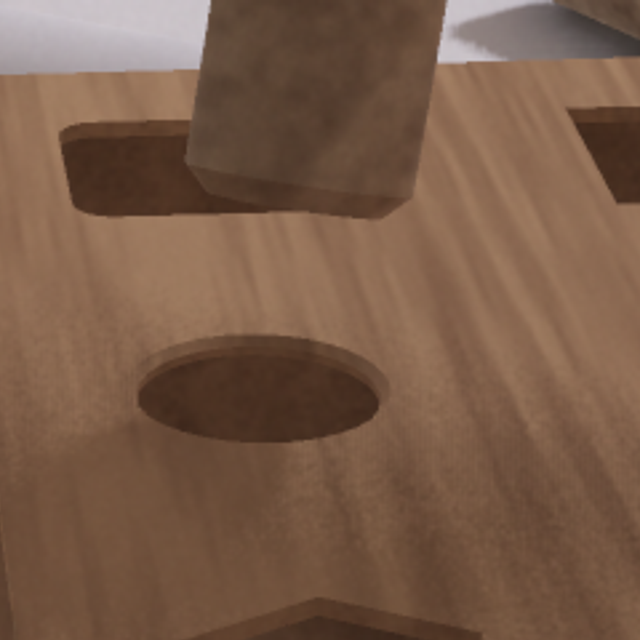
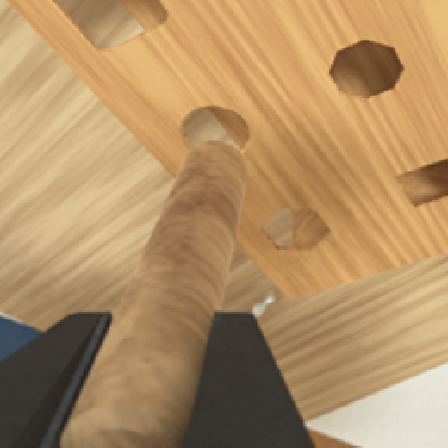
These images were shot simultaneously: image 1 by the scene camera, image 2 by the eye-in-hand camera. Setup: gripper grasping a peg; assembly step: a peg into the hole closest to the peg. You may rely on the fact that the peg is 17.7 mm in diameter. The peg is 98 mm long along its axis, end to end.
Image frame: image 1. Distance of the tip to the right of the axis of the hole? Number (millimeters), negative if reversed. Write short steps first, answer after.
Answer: Tip at (294, 205), hole at (258, 387)
Gap along the axis ≈ 15.3 mm
Pushed straight in, it lands at (287, 386)
Its miss has a component of 29.2 px to the right
Scale that way ≈ 12.78 px/mm
Offset = 29.2 / 12.78 = 2.3 mm
=> 2.3

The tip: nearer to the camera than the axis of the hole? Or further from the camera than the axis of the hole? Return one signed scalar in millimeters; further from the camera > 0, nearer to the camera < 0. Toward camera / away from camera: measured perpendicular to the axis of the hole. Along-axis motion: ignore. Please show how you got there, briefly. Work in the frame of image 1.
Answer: Image 1: tip at (294, 205), hole at (258, 387)
Image 2: tip at (216, 168), hole at (216, 134)
Let g be the gap along the axis, d the offset away from image 1's camera, and s the offset to the right in image 1
s ≈ 2.3 mm
In image 1 it looks 14.0 mm out along the axis: 0.91 g + 0.41 d = 14.0
In image 2 it looks 9.0 mm out along the axis: 0.67 g - 0.62 d - 0.41 s = 9.0
Solving: g = 15.2 mm, d = 0.4 mm
=> 0.4

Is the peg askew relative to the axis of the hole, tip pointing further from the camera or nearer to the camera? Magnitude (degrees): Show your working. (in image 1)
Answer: If it were straight, the peg would be seen about 68° from end-on
It's seen about 87° from end-on
Its tail end leans 87 - 68 = 19° further from the camera, so its tip points nearer to the camera
=> nearer, 19 degrees

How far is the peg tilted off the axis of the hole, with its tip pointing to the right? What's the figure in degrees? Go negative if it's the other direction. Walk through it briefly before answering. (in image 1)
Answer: Tip at (294, 205)
10 mm back along its center line: (316, 75)
If it were straight, that would be at (299, 81)
The difference has a component of 17.1 px to the right
At about 13.24 px/mm, that's 17.1 / 13.24 = 1.3 mm
Its tail end leans asin(1.3 / 10) = 7° that way, so its tip points to the left
=> -7

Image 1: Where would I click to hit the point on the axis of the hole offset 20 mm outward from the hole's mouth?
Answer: (266, 147)

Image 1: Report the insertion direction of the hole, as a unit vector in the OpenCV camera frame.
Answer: [0.02, 0.88, 0.47]

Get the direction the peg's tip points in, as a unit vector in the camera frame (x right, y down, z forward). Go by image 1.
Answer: [-0.14, 0.97, 0.18]

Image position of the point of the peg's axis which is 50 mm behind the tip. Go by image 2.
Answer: (183, 270)

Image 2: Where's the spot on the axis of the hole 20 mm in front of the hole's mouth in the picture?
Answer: (207, 183)

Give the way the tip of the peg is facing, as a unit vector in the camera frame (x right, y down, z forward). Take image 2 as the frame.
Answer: [0.00, -0.42, 0.91]

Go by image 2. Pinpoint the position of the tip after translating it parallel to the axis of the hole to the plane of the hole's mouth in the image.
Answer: (222, 131)
